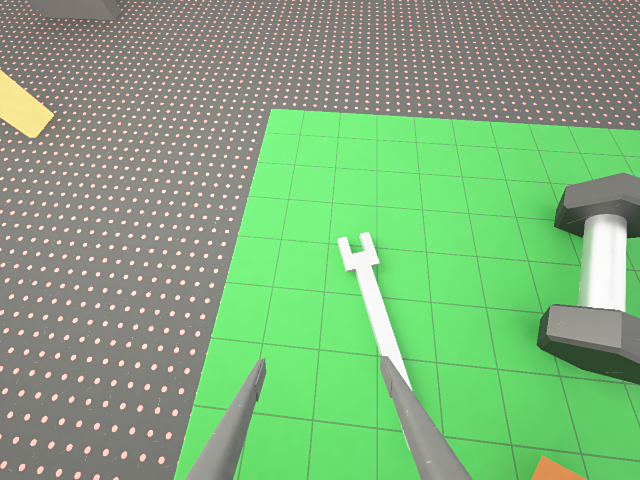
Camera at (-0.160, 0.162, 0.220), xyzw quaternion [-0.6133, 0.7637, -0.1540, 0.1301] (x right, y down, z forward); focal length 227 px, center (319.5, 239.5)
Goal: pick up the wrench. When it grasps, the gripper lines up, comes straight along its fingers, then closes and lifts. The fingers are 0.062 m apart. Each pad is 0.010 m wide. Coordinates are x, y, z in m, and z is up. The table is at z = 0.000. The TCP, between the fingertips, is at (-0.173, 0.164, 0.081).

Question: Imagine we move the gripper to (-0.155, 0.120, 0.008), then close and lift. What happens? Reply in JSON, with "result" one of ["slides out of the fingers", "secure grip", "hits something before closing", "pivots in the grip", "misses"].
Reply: {"result": "secure grip"}
